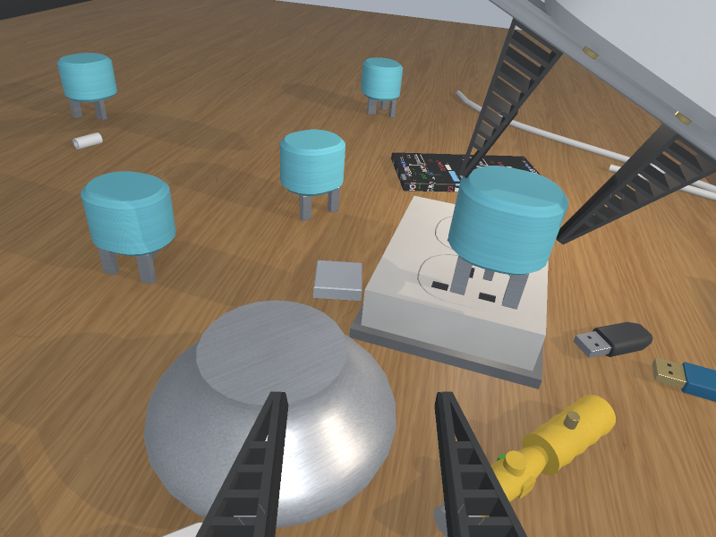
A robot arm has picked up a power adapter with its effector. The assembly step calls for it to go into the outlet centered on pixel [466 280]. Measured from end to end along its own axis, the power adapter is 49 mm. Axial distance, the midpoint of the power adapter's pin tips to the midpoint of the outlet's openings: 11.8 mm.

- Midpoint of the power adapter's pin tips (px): [486, 285]
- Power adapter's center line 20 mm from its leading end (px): [497, 247]
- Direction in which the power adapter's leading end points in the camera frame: [-0.09, 0.80, 0.59]
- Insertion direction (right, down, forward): [-0.08, 0.82, 0.57]
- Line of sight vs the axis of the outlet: 56°
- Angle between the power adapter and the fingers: 23°
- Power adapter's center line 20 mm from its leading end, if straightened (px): [496, 246]
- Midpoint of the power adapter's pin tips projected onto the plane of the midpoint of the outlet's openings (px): [480, 306]
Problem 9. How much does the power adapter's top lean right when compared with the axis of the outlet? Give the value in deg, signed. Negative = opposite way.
+1
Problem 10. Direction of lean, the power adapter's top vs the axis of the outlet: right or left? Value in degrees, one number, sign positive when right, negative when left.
+1
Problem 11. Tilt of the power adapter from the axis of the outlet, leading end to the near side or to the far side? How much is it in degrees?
1° to the far side
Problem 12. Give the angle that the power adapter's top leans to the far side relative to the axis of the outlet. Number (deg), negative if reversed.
-1
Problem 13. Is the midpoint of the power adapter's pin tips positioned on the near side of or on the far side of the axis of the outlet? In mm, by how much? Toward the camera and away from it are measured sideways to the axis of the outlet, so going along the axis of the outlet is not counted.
17.6 mm to the near side
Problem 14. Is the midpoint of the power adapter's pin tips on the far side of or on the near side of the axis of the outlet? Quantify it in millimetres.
17.6 mm to the near side
